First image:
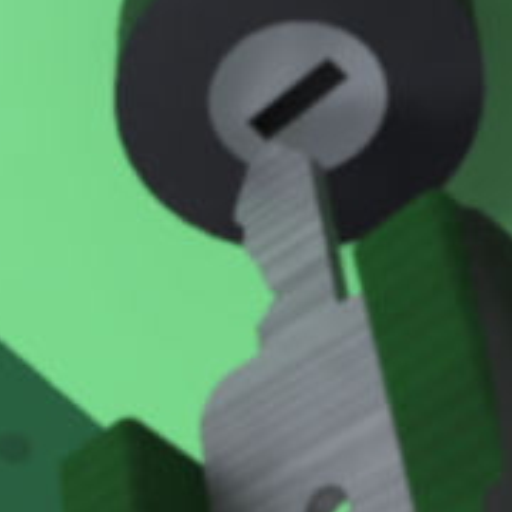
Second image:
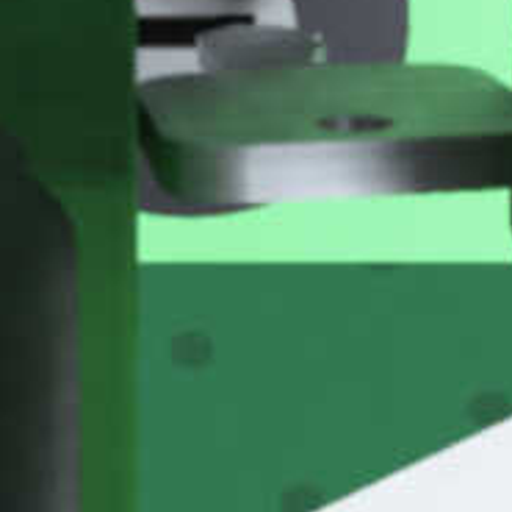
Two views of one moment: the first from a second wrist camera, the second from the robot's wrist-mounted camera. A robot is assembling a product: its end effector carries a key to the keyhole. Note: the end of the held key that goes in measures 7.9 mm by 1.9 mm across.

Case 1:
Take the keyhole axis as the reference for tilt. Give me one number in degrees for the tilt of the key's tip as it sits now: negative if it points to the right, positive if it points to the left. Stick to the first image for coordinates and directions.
+6.2°

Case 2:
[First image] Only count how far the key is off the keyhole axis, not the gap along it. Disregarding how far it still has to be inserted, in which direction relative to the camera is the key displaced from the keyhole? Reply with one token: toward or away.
away

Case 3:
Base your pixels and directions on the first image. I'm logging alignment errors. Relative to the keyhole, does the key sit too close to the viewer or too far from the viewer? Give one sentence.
It sits too far from the viewer.

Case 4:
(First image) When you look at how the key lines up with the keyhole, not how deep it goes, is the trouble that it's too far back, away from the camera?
Yes

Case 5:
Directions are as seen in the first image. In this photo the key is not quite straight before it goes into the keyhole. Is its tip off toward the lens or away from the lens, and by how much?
Toward the lens, 18.1°

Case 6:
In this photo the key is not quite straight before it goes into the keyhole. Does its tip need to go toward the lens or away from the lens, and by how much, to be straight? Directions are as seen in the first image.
Away from the lens, 18.1°

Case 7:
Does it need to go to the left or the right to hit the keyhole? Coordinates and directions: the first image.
right

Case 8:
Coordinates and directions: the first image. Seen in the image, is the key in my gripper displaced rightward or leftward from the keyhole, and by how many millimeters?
Leftward, 2.3 mm
